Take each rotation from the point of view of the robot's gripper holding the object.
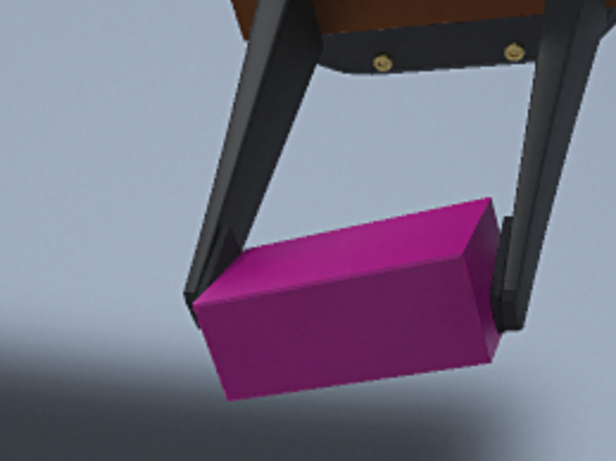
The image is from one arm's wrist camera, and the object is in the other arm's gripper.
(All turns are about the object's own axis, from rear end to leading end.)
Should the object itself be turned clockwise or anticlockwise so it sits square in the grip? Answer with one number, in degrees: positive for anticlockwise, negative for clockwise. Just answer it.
10
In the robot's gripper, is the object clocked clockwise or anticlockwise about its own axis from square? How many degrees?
Clockwise, 10°
